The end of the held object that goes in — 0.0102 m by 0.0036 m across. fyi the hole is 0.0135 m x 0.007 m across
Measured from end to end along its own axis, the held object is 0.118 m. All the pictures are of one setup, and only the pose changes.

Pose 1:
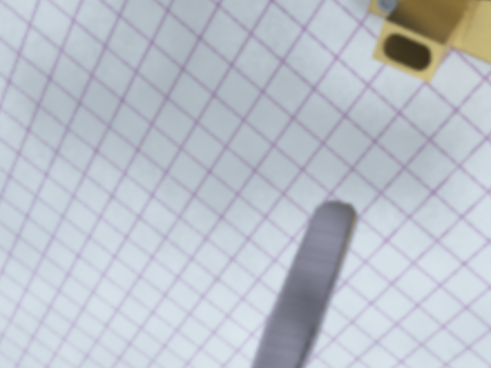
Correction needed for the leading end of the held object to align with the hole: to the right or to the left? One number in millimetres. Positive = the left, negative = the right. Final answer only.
-0.5
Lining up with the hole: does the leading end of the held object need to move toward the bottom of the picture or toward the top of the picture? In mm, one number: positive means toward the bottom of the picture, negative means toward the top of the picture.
-15.0
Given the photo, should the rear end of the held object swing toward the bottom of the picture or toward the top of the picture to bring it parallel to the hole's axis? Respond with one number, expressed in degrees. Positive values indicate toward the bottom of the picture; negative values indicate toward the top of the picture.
-2
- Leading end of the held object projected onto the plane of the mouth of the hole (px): [400, 109]
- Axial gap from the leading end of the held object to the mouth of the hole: 55.7 mm

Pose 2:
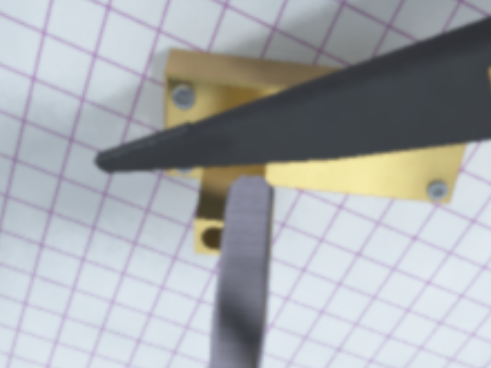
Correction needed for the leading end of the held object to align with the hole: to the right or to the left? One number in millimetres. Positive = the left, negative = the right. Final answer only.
+4.4
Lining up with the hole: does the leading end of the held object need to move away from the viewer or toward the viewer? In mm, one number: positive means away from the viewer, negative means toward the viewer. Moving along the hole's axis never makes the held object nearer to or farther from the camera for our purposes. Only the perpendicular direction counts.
+23.8
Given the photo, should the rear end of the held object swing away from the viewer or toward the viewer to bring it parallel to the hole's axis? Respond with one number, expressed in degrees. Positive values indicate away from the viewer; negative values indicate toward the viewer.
-3
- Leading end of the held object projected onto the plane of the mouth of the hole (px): [254, 154]
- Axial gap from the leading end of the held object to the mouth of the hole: 11.0 mm

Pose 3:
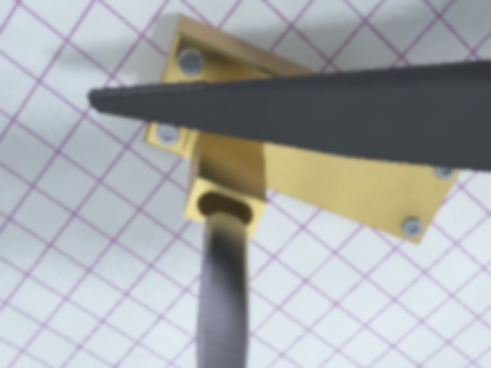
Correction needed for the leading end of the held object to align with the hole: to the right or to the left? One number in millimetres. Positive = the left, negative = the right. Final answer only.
+0.5
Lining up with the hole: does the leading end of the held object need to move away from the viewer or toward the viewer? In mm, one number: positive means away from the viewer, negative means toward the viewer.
-0.2
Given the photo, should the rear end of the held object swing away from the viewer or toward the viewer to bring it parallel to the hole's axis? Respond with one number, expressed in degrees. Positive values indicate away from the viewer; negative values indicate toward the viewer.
0
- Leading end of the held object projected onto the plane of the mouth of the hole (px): [227, 211]
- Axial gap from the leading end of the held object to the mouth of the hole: 3.7 mm

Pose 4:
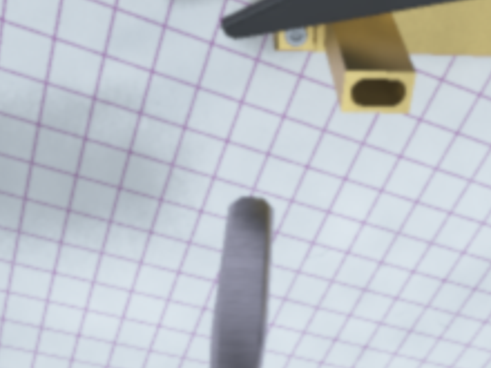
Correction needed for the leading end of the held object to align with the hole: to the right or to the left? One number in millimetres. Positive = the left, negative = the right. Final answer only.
-33.1
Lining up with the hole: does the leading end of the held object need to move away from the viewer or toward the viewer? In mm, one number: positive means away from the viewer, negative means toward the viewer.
-4.8
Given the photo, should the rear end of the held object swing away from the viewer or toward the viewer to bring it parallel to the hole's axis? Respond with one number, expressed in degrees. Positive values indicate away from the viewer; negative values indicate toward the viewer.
+5
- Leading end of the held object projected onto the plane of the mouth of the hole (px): [246, 143]
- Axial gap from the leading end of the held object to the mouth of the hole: 24.4 mm

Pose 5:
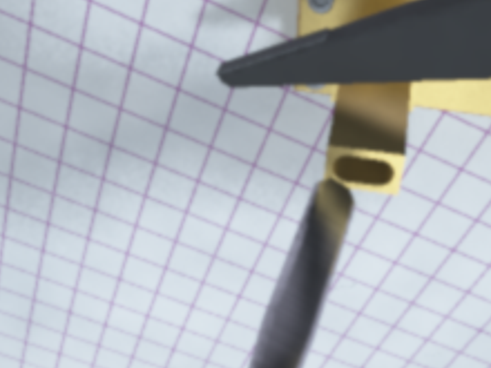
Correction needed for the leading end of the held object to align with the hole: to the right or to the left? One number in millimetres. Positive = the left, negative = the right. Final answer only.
-4.8
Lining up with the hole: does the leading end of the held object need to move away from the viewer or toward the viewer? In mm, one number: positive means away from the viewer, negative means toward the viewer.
-3.1
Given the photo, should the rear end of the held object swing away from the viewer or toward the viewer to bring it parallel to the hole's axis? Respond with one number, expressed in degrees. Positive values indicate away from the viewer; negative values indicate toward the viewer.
+3
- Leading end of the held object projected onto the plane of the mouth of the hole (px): [339, 179]
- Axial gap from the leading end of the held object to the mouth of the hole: 2.4 mm
